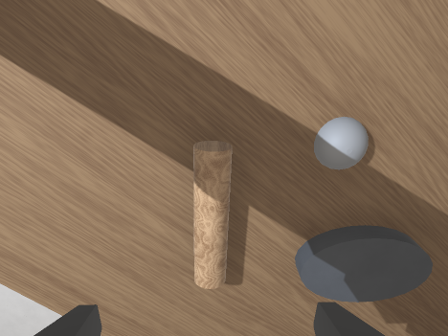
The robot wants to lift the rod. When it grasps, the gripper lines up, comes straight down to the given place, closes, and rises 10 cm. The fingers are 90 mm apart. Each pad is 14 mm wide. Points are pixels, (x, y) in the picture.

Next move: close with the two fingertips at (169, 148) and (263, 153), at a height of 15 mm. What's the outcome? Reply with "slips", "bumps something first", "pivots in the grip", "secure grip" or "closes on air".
secure grip
